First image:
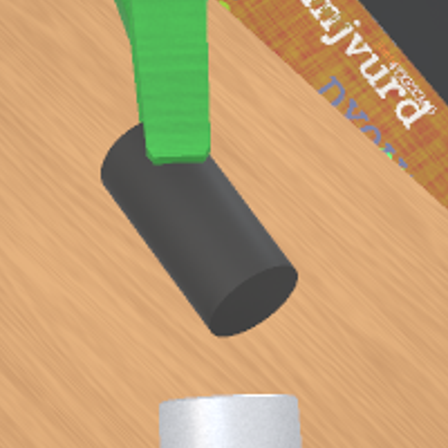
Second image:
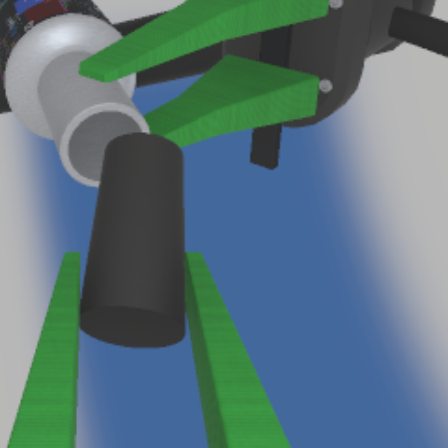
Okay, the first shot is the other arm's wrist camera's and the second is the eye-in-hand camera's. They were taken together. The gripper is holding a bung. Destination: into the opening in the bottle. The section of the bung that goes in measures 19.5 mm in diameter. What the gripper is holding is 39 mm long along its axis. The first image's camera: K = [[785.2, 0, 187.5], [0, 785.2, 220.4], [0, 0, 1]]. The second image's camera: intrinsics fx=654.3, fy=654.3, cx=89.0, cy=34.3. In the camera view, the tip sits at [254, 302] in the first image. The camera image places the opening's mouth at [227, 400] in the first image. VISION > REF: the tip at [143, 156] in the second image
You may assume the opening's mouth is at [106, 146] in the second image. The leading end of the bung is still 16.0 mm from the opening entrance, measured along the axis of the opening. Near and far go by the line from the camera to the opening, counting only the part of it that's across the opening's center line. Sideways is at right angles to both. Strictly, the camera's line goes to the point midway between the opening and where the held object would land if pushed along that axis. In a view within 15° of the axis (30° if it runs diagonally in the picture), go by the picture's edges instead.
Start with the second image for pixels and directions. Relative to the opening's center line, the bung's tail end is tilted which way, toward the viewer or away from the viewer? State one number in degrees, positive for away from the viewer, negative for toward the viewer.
18.4
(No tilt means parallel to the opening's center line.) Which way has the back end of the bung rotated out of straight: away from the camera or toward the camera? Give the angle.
Away from the camera, 18.4°
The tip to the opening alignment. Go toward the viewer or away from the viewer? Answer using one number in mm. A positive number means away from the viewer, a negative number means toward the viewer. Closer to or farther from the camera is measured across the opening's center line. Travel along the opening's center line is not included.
2.4
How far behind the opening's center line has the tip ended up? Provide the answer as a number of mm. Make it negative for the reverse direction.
-2.4
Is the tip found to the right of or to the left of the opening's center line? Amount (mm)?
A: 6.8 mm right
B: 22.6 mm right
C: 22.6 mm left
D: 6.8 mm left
A
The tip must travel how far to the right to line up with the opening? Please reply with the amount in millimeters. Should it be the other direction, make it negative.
-6.8
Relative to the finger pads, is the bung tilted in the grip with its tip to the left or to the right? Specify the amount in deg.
Right, 6.7 degrees
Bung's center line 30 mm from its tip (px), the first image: [169, 187]
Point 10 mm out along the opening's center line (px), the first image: [224, 342]
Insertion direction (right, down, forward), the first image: [0.04, 0.96, -0.29]
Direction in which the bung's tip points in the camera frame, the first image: [0.50, 0.69, -0.52]
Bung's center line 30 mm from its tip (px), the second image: [134, 282]
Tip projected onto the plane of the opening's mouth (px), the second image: [125, 126]
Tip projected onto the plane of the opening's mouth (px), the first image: [260, 396]
